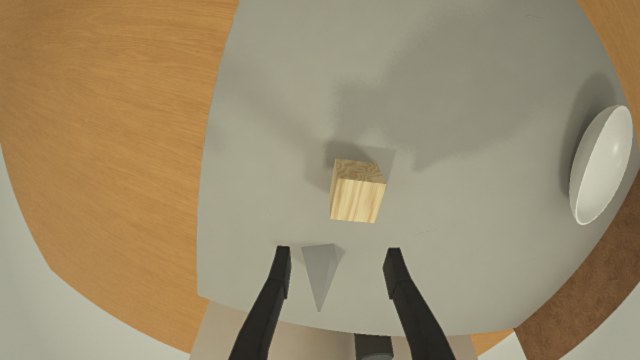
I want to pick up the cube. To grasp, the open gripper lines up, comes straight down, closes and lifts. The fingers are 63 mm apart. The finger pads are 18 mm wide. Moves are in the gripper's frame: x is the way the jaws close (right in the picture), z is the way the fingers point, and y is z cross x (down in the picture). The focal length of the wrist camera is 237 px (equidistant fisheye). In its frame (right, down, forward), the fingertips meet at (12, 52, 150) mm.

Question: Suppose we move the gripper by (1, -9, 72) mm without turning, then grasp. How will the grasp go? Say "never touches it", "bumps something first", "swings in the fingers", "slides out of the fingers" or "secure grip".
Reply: bumps something first

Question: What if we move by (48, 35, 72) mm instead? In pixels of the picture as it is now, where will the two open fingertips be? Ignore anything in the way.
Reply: (349, 229) and (409, 229)

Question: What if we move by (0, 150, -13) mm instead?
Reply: (298, 353) and (356, 353)
